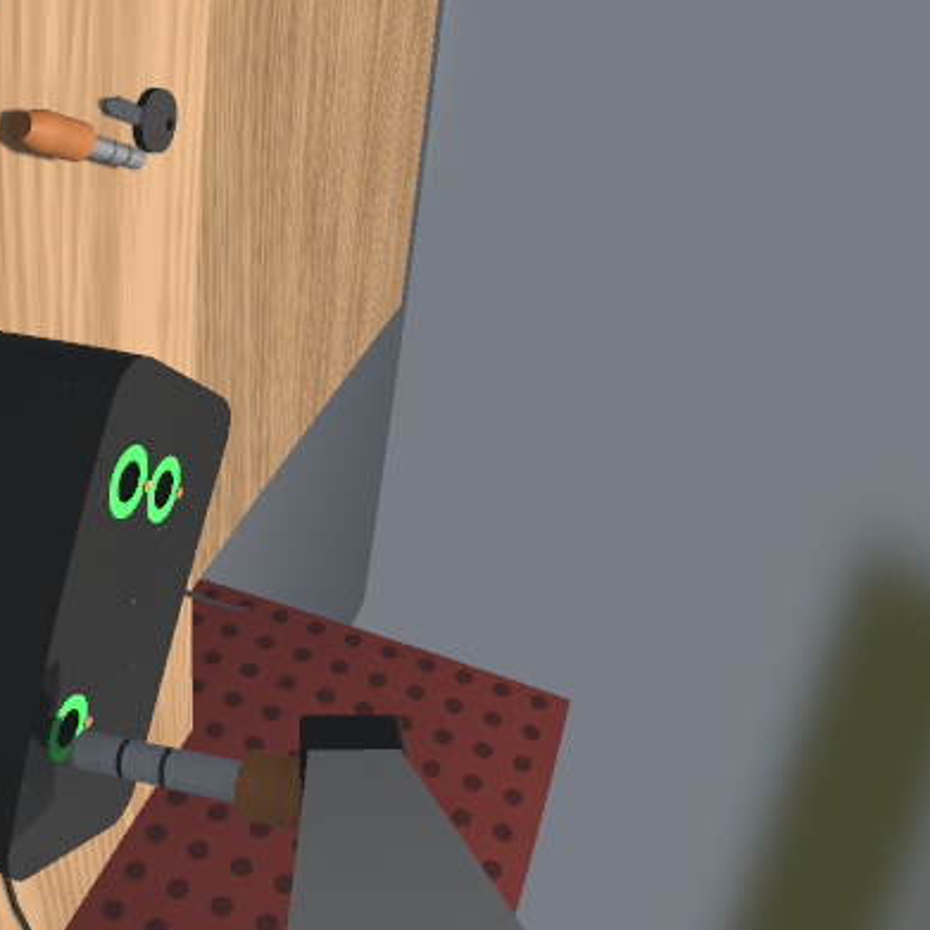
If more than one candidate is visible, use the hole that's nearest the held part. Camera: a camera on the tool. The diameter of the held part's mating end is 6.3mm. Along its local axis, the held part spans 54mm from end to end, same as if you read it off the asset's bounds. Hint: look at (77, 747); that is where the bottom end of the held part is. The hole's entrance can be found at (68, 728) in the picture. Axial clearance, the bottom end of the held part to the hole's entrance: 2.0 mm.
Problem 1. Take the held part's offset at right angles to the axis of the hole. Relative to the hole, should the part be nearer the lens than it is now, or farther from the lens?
Nearer
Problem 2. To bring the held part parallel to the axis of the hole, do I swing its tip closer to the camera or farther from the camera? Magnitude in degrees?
7 degrees closer
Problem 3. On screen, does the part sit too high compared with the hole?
No
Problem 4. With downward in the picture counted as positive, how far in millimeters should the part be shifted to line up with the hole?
-2.4 mm
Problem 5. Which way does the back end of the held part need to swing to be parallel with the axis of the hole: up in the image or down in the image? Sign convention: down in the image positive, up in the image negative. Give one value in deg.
8
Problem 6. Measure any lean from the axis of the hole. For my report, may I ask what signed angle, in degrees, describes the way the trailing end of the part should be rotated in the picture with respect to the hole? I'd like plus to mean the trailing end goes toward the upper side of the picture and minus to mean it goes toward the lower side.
-8°
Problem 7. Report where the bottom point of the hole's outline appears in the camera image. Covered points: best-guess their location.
(60, 747)
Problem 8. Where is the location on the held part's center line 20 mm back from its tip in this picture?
(187, 771)
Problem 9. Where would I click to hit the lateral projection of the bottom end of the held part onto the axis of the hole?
(78, 732)
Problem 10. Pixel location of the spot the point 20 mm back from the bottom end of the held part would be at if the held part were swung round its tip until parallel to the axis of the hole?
(187, 790)
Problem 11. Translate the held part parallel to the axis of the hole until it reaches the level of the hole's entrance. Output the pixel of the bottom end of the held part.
(67, 743)
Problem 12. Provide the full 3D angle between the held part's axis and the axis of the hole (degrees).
11
